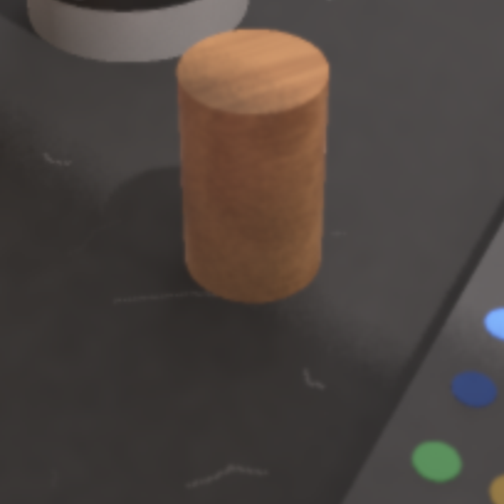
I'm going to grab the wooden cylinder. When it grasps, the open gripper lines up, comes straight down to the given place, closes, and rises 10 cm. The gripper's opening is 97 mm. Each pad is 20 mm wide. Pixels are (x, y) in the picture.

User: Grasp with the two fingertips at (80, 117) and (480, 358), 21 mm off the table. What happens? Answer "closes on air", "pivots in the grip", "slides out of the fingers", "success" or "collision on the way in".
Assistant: success
